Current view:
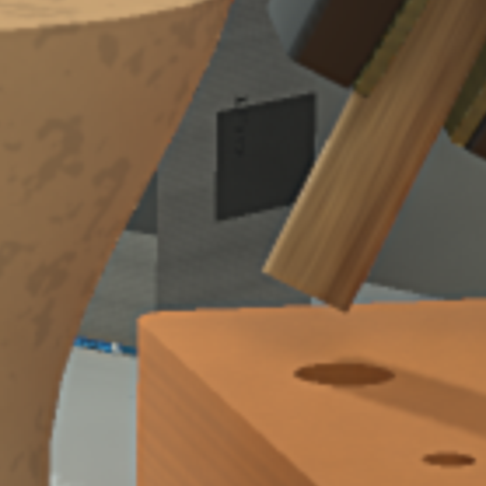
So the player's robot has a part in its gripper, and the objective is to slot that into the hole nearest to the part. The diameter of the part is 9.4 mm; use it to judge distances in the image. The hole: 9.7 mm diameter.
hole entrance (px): (344, 374)
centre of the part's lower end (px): (305, 292)
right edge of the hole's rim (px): (394, 375)
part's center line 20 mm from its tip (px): (397, 109)
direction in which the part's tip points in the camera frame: [-0.45, 0.89, 0.10]
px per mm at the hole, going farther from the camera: 2.4
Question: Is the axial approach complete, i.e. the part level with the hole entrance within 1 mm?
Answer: no
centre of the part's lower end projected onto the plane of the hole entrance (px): (303, 348)
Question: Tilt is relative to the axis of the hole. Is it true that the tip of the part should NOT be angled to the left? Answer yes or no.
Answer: yes
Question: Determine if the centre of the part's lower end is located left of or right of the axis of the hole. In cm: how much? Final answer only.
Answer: 0.40 cm left
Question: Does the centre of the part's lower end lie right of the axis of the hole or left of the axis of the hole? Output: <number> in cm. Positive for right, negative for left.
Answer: -0.40
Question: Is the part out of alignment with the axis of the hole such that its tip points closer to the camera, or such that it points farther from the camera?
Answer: closer
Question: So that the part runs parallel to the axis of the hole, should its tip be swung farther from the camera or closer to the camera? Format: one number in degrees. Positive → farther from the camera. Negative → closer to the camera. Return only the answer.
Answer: +11
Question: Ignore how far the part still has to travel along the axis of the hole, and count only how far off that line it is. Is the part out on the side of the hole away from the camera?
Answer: Yes
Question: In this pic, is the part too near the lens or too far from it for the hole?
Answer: Too far
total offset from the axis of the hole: 1.15 cm
